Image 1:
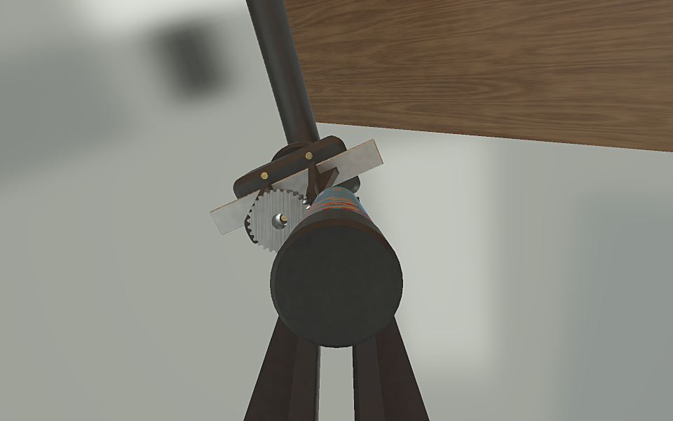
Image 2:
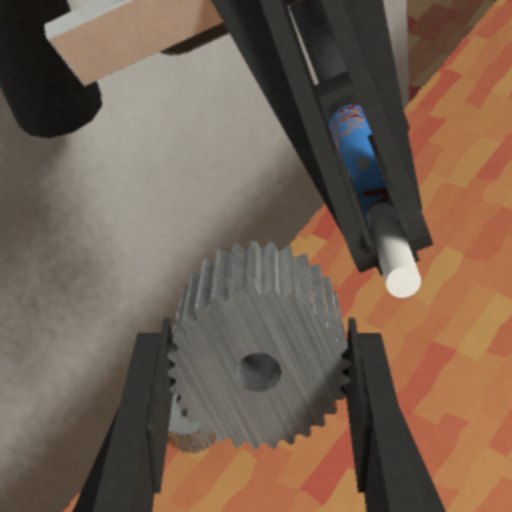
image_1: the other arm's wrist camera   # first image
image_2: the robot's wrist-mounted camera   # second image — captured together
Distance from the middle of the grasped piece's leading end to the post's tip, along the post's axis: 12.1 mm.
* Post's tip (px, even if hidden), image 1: (336, 200)
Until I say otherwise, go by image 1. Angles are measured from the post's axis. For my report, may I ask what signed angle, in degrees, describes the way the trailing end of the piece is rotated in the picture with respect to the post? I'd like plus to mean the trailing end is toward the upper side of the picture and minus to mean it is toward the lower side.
-4°
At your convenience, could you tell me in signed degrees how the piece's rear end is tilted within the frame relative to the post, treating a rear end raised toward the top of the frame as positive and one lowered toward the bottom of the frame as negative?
-4°
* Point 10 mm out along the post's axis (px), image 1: (336, 198)
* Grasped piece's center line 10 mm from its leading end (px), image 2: (259, 344)
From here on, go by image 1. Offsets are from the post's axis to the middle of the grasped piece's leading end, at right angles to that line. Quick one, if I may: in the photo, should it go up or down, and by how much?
Up, 9.9 mm
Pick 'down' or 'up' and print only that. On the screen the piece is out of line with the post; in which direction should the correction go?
up
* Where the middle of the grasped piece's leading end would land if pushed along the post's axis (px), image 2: (259, 285)
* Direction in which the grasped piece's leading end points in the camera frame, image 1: [-0.02, 0.05, -1.00]
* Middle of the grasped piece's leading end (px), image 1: (279, 221)
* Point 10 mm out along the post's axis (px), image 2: (412, 308)
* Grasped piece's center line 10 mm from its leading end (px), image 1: (283, 219)
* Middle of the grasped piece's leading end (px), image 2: (259, 317)
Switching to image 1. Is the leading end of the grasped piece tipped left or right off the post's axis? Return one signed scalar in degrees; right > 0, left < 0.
-1
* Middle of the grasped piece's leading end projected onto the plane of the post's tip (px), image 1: (274, 225)
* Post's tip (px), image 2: (403, 282)
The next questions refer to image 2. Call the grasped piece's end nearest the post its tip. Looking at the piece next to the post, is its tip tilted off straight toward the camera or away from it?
Its tip is tilted off away from the camera.
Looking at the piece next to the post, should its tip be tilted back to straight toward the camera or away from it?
Its tip should be tilted back toward the camera.
